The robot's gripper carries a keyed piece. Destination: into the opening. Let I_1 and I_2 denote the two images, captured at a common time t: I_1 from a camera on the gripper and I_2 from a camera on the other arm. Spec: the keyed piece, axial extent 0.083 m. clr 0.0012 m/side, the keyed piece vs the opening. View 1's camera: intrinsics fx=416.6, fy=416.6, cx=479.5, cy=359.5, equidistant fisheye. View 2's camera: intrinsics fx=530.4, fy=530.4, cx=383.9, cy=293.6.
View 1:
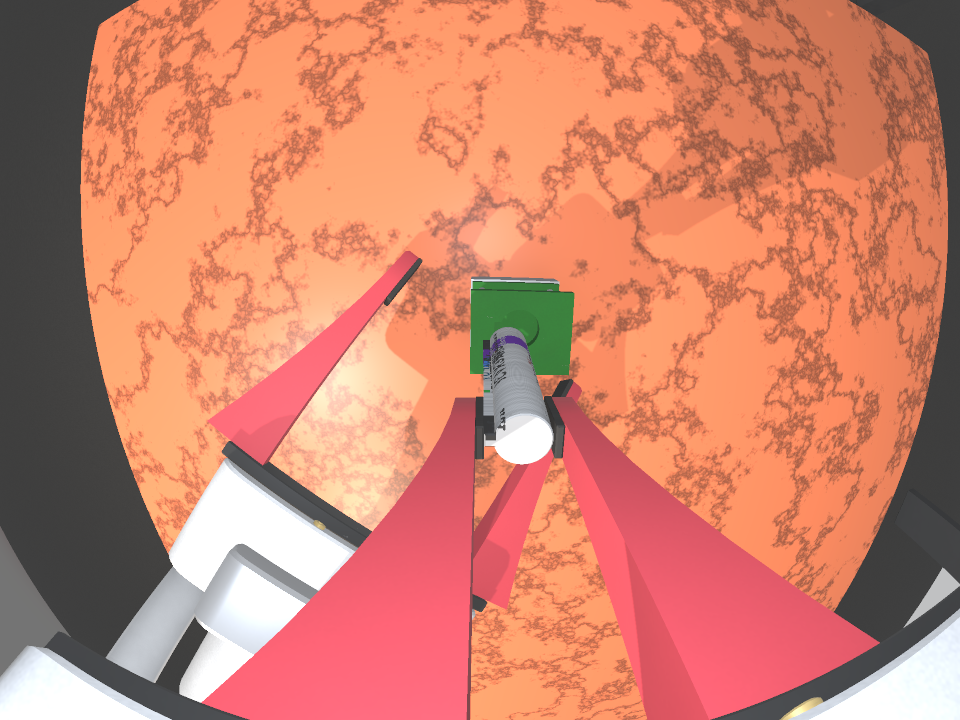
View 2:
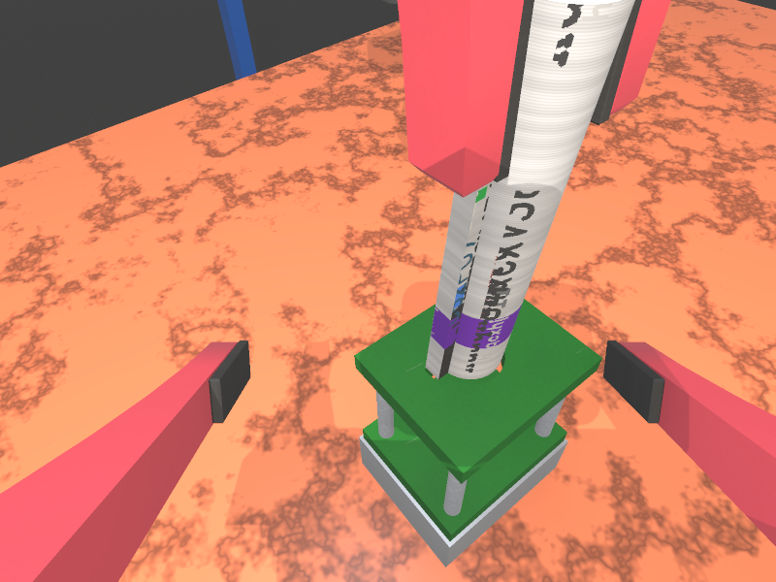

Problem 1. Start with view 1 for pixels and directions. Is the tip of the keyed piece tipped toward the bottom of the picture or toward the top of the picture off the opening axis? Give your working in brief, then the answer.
Tip at (507, 344)
50 mm back along its center line: (515, 390)
If it were straight, that would be at (516, 379)
The difference has a component of 11.4 px toward the bottom of the picture
At about 2.7 px/mm, that's 11.4 / 2.7 = 4.2 mm
Its rear end leans asin(4.2 / 50) = 5° that way, so its tip points toward the top of the picture
Final answer: up
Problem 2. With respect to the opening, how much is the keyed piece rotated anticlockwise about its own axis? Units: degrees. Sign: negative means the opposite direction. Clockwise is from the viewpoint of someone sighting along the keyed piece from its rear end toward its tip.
1
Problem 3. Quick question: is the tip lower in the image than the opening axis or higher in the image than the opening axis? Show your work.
Tip at (507, 344), opening at (519, 329)
Gap along the axis ≈ 12.4 mm
Pushed straight in, it lands at (505, 338)
Its miss has a component of 8.8 px toward the bottom of the picture
Scale that way ≈ 1.99 px/mm
Offset = 8.8 / 1.99 = 4.4 mm
Final answer: lower
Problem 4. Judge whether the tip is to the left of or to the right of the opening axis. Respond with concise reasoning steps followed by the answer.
Tip at (507, 344), opening at (519, 329)
Gap along the axis ≈ 12.4 mm
Pushed straight in, it lands at (505, 338)
Its miss has a component of 13.5 px to the left
Scale that way ≈ 2.04 px/mm
Offset = 13.5 / 2.04 = 6.6 mm
Final answer: left
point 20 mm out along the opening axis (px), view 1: (523, 338)
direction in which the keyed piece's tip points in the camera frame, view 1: [0.00, -0.36, 0.93]
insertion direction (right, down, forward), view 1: [0.00, -0.28, 0.96]
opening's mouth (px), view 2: (468, 353)
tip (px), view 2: (466, 348)
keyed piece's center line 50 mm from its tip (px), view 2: (510, 185)
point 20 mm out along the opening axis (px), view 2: (475, 303)
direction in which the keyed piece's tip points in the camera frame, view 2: [-0.02, 0.62, 0.78]
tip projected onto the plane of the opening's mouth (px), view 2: (462, 377)
